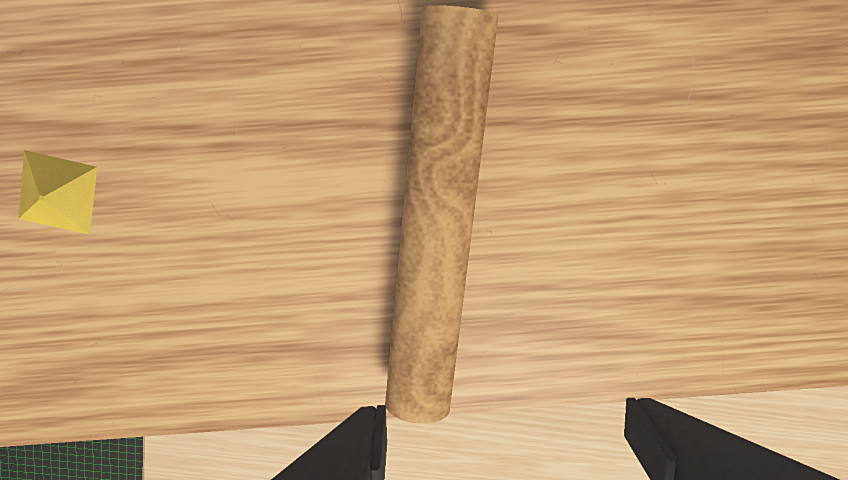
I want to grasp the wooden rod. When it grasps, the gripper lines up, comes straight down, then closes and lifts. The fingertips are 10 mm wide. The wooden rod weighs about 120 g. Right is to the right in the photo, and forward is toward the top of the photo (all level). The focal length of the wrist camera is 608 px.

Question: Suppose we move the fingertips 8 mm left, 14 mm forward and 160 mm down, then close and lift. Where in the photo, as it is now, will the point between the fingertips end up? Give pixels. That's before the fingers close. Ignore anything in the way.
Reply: (440, 217)

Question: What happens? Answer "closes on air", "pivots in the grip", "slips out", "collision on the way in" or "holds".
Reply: slips out

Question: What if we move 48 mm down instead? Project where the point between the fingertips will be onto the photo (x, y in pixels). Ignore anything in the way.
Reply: (483, 337)

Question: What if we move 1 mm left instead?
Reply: (501, 420)

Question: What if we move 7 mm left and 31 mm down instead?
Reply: (464, 361)

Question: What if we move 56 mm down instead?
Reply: (480, 326)

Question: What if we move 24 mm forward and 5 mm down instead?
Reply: (506, 312)

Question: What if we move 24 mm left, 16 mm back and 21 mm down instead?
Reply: (402, 432)
